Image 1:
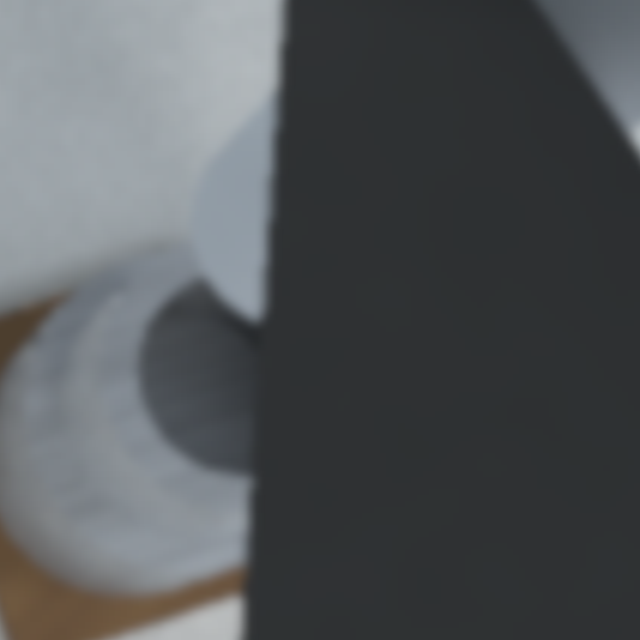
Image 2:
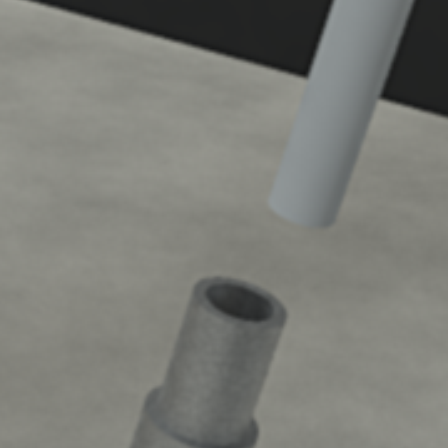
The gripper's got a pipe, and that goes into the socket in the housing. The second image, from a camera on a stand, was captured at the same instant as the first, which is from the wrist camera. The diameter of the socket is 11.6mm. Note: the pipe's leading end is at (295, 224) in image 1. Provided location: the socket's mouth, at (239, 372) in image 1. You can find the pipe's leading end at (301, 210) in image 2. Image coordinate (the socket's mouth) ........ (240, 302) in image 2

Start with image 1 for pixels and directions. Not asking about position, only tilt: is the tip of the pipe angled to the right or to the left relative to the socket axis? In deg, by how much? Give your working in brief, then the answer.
Tip at (295, 224)
50 mm back along its center line: (513, 39)
If it were straight, that would be at (513, 39)
The difference has a component of 0.0 px to the right
At about 25.9 px/mm, that's 0.0 / 25.9 = 0.0 mm
Its tail end leans asin(0.0 / 50) = 0° that way
Answer: 0 deg
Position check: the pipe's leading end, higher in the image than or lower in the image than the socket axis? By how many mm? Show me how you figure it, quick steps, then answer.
Tip at (295, 224), socket at (239, 372)
Gap along the axis ≈ 20.1 mm
Pushed straight in, it lands at (236, 274)
Its miss has a component of 97.8 px toward the top of the picture
Scale that way ≈ 17.74 px/mm
Offset = 97.8 / 17.74 = 5.5 mm
Answer: 5.5 mm higher
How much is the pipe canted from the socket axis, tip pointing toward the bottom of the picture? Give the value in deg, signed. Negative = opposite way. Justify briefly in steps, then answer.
Tip at (295, 224)
50 mm back along its center line: (513, 39)
If it were straight, that would be at (513, 39)
The difference has a component of 0.0 px toward the bottom of the picture
At about 25.5 px/mm, that's 0.0 / 25.5 = 0.0 mm
Its tail end leans asin(0.0 / 50) = 0° that way
Answer: 0
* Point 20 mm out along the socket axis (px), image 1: (299, 331)
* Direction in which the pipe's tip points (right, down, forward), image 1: [0.00, 0.24, 0.97]
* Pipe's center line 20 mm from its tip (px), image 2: (341, 94)
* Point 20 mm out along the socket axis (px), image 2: (276, 194)
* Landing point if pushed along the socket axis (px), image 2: (264, 320)
